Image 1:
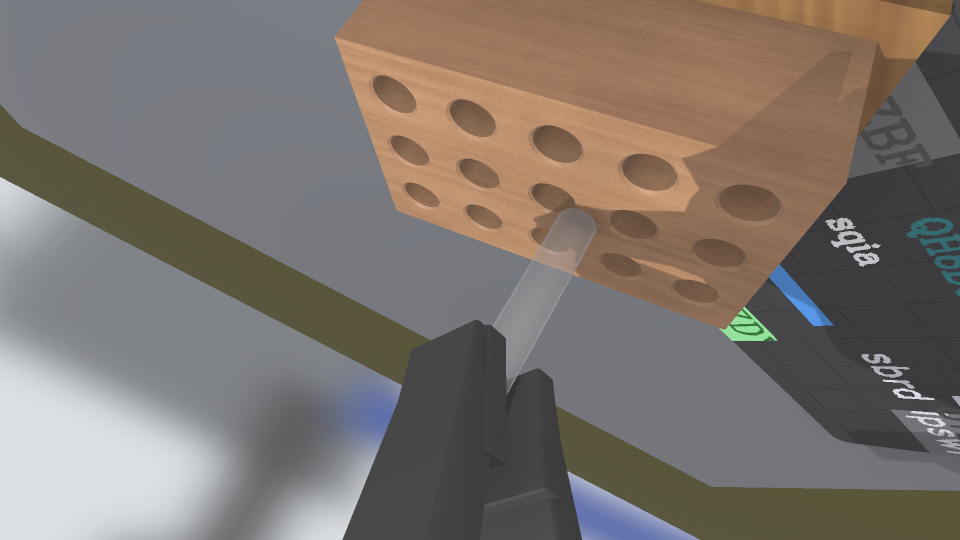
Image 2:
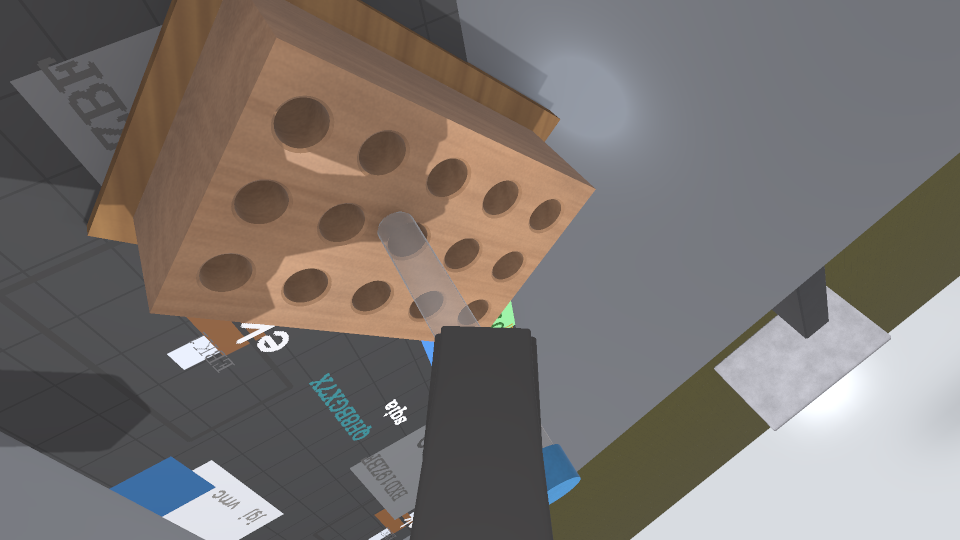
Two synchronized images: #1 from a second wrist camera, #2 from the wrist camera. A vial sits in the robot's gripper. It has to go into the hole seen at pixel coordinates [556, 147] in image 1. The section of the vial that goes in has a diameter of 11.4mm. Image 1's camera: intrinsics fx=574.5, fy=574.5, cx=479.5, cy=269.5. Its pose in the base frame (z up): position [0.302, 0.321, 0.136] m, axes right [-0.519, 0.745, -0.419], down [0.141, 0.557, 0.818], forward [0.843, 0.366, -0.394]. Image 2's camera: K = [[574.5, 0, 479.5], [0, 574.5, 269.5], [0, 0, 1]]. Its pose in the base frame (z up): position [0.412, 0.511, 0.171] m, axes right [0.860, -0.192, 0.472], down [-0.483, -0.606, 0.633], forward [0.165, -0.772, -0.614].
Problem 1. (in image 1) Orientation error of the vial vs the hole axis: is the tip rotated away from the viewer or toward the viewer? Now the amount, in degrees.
Away, 4°
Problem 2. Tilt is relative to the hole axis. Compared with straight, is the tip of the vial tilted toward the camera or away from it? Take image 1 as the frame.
The tip is tilted 4° away from the camera.
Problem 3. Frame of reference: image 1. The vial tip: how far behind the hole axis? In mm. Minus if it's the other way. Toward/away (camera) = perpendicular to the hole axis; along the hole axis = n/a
+26
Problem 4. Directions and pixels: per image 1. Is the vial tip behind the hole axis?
Yes
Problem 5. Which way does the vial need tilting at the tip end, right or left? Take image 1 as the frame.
Left
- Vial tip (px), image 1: [578, 221]
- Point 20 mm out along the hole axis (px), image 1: [524, 209]
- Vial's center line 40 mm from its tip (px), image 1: [515, 332]
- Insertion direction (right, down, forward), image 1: [0.42, -0.82, 0.39]
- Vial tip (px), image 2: [394, 225]
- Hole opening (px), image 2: [372, 297]
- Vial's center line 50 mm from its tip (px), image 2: [474, 360]
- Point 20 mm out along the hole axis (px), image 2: [396, 342]
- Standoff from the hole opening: 1 mm
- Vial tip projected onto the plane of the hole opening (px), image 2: [393, 223]
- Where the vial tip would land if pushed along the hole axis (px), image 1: [579, 219]
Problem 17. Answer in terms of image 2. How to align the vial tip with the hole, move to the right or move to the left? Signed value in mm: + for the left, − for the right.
+17
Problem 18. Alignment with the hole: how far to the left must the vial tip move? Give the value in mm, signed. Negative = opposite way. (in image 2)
+17
